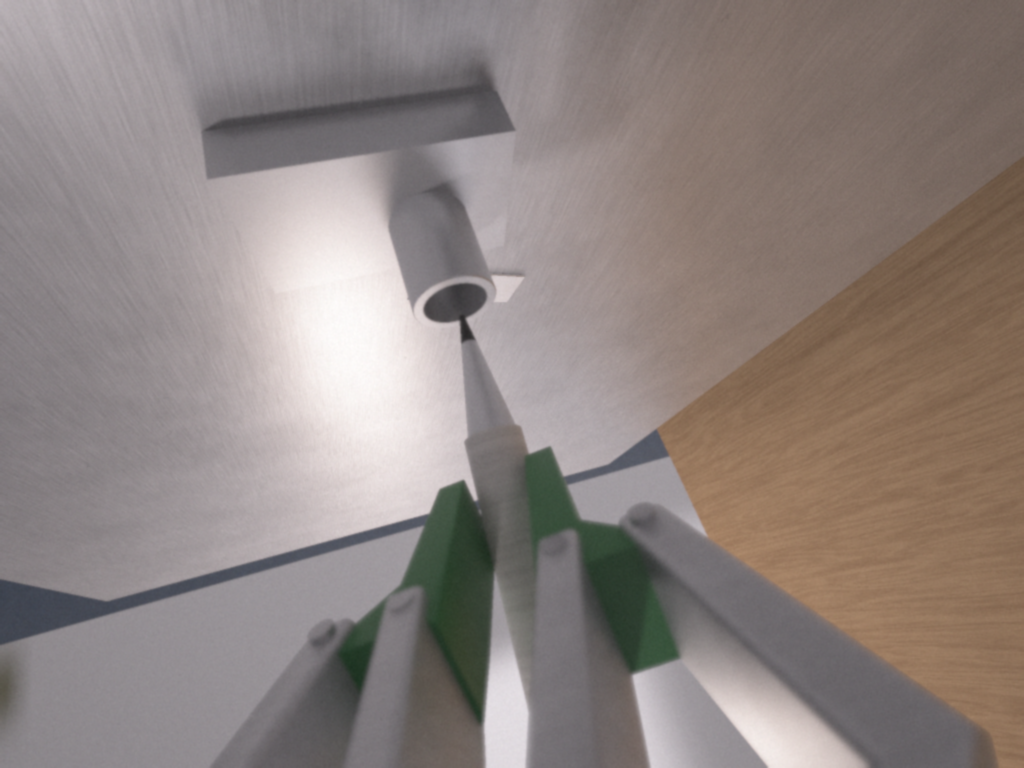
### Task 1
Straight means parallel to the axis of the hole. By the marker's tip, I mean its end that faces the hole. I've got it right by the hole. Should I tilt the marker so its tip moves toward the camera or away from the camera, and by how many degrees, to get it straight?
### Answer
Tip away from the camera, 2°
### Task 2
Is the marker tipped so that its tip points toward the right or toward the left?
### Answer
Its tip points toward the right.
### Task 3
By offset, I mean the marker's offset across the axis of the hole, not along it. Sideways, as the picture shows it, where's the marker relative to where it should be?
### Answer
Too far right
